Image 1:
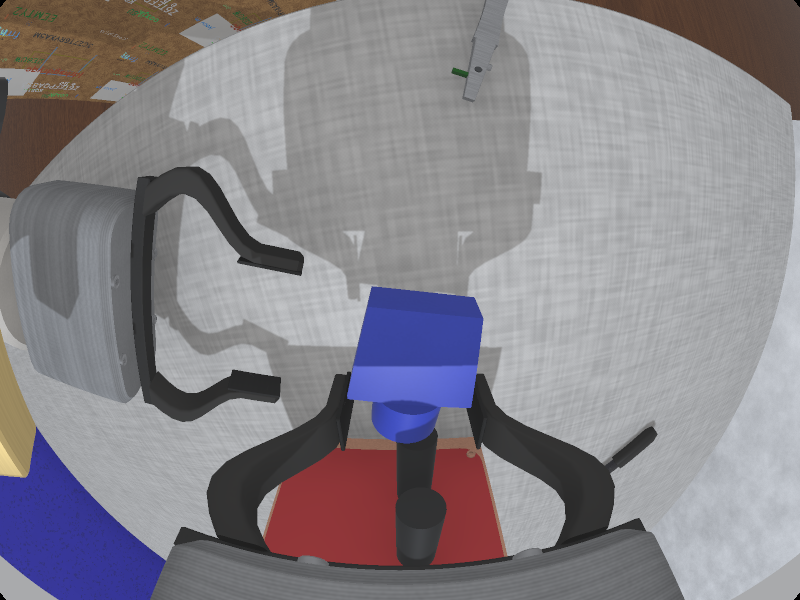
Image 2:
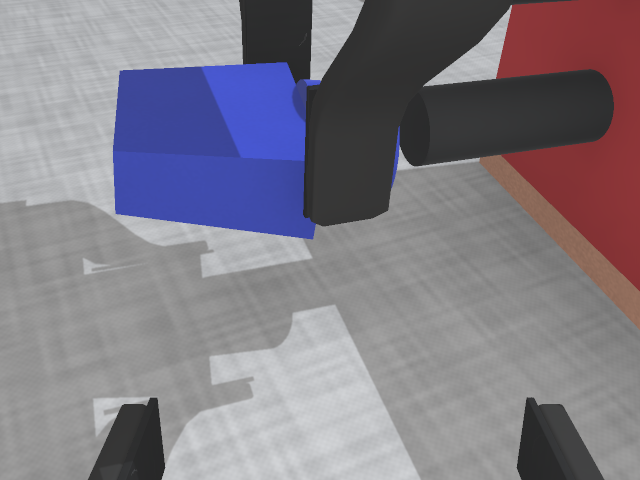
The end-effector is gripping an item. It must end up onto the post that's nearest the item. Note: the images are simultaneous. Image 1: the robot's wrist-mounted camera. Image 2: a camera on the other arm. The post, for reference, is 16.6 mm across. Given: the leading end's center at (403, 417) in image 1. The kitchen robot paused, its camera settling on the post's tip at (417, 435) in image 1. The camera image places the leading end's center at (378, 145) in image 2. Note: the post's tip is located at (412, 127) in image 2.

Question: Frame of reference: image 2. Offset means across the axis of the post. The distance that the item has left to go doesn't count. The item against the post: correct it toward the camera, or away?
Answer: away

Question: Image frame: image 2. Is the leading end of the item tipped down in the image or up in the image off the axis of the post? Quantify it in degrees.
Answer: down, 9°

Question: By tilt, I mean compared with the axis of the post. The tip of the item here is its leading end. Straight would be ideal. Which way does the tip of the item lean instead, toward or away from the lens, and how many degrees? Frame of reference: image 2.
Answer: Toward the lens, 3°

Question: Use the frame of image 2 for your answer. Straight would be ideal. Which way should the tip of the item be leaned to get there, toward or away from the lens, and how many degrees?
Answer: Away from the lens, 3°
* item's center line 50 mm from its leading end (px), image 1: (425, 303)
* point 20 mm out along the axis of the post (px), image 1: (418, 398)
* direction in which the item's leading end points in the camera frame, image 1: [-0.12, 0.87, 0.48]
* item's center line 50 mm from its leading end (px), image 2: (120, 137)
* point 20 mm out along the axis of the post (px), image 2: (323, 138)
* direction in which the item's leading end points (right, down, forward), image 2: [0.97, 0.00, 0.25]
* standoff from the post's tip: 10.0 mm
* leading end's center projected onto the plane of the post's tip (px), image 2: (423, 140)
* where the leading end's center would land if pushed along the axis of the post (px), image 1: (403, 435)
